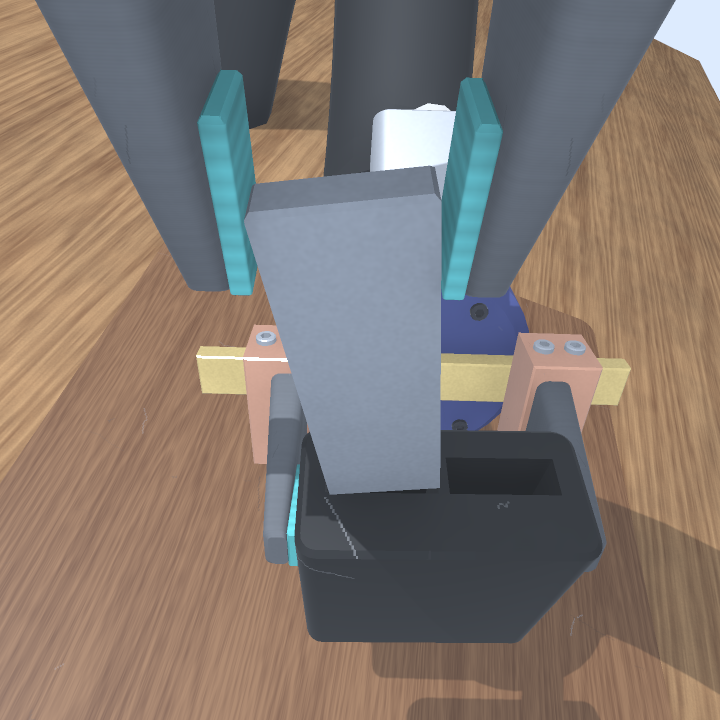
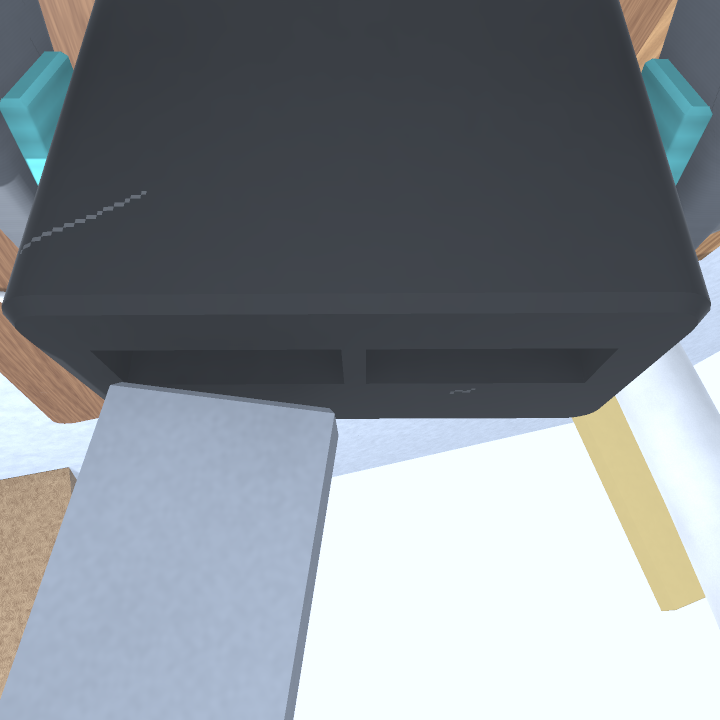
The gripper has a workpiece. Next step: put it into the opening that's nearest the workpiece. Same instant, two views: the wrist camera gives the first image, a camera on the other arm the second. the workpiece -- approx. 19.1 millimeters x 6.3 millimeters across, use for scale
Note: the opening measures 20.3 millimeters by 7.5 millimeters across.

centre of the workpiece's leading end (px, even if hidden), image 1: [384, 476]
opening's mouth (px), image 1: [381, 474]
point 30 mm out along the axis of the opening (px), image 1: [394, 368]
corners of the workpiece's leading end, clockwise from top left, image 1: [334, 467], [433, 460], [436, 486], [333, 493]
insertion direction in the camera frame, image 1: [-0.03, 0.66, 0.75]
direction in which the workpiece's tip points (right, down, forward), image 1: [0.11, 0.66, 0.75]
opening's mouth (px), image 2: [226, 368]
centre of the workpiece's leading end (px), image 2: [231, 405]
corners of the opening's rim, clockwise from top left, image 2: [89, 350], [341, 349], [344, 383], [126, 384]
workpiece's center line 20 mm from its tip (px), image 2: [167, 660]
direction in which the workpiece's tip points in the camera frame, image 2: [0.14, -0.90, 0.41]
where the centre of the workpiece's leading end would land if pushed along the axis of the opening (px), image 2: [233, 377]
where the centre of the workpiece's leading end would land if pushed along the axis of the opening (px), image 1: [383, 484]

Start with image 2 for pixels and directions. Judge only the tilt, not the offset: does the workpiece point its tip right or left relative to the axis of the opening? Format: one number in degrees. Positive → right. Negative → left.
7.7

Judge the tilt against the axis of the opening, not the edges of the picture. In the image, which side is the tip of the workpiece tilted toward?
Right

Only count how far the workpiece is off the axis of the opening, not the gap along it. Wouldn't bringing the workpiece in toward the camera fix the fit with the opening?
Yes

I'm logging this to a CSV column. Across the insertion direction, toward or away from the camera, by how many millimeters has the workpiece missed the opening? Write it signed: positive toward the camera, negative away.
-1.9
